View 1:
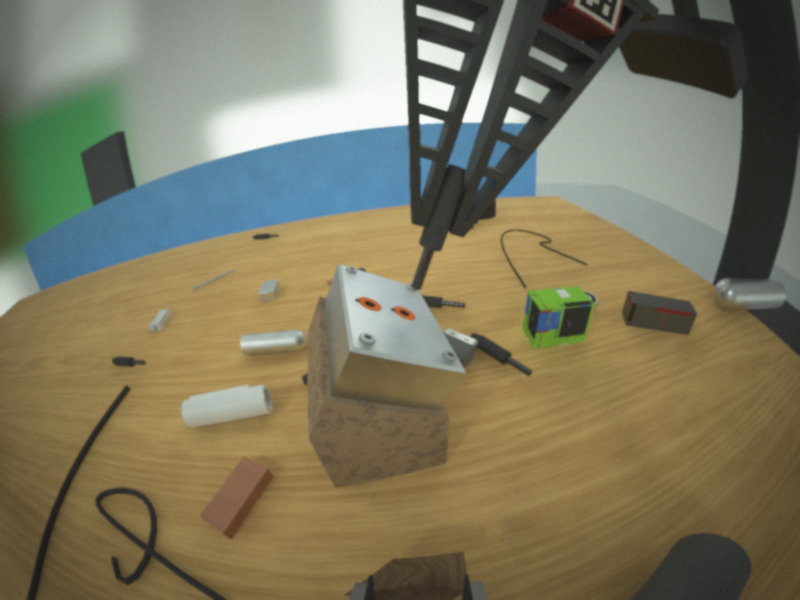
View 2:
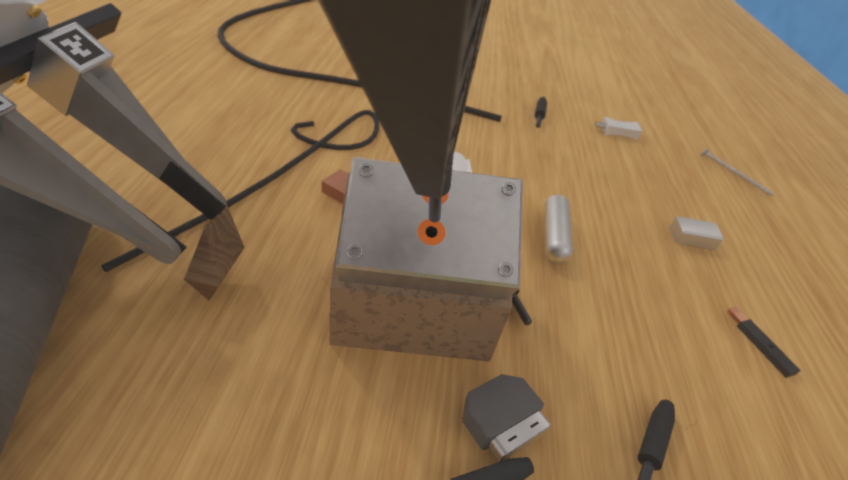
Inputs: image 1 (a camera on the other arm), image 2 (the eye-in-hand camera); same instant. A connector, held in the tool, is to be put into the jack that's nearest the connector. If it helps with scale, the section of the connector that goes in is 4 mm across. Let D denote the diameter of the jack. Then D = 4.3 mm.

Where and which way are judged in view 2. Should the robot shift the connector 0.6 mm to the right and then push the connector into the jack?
Not yet. Tilt the connector's tail end 9 degrees to the right and 8 degrees nearer to the camera, pivoting on its tip. Then make that move, and slide it straight in.
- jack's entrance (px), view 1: (404, 313)
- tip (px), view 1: (415, 288)
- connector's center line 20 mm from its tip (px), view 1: (432, 240)
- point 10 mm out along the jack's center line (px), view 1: (415, 291)
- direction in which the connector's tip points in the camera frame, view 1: [-0.26, 0.80, 0.53]
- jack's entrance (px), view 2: (431, 231)
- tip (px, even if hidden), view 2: (434, 218)
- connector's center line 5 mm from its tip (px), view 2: (434, 209)
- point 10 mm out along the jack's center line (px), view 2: (435, 221)
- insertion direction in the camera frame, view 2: [-0.11, 0.32, 0.94]
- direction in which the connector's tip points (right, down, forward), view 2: [-0.01, 0.48, 0.88]
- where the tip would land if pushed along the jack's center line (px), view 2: (430, 230)
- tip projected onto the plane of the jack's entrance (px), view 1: (403, 313)
